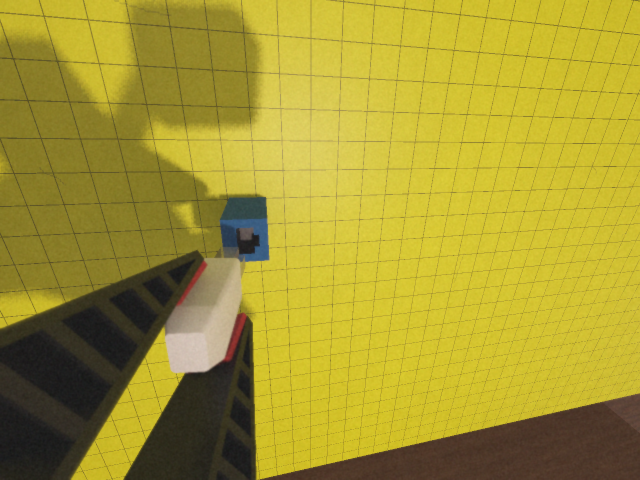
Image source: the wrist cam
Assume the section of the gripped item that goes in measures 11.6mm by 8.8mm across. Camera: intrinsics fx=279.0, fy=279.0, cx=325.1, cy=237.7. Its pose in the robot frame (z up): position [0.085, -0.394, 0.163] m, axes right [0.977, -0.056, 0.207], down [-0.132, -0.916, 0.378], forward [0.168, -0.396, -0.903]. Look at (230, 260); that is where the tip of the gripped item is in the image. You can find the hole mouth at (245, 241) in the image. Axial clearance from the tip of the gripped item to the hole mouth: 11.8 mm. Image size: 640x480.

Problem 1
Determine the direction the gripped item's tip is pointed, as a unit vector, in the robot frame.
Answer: [0.09, -0.04, -1.00]

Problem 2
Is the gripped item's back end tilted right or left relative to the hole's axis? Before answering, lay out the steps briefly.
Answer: Tip at (230, 260)
30 mm back along its center line: (210, 304)
If it were straight, that would be at (220, 306)
The difference has a component of 10.4 px left
At about 3.65 px/mm, that's 10.4 / 3.65 = 2.8 mm
Its back end leans asin(2.8 / 30) = 5° that way, so its tip points right
Answer: Left

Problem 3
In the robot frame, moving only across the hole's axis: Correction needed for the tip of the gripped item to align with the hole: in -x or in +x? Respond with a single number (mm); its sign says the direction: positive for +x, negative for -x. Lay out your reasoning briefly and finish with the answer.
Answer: Move right ≈ 4.4 mm, along [0.95, -0.32, 0.00]
Move away from the camera ≈ -4.1 mm, along [-0.32, -0.95, 0.00]
x: 4.4 × 0.95 + -4.1 × -0.32 = 5.5 mm
Answer: 5.5

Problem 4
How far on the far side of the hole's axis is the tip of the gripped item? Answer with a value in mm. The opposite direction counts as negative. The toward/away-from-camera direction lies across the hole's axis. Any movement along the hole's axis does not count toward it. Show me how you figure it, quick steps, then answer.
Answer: Tip at (230, 260), hole at (245, 241)
Gap along the axis ≈ 11.8 mm
Pushed straight in, it lands at (233, 248)
Its miss has a component of 8.7 px away from the camera
Scale that way ≈ 2.15 px/mm
Offset = 8.7 / 2.15 = 4.0 mm
Answer: 4.0

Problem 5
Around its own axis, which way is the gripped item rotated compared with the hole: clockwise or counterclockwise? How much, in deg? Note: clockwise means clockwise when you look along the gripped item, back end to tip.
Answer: Clockwise, 1°

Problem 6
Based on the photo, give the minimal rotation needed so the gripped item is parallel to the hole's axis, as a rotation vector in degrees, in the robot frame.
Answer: [2, 5, 0]
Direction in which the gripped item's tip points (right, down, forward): [-0.12, -0.35, 0.93]
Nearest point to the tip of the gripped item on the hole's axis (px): (244, 253)
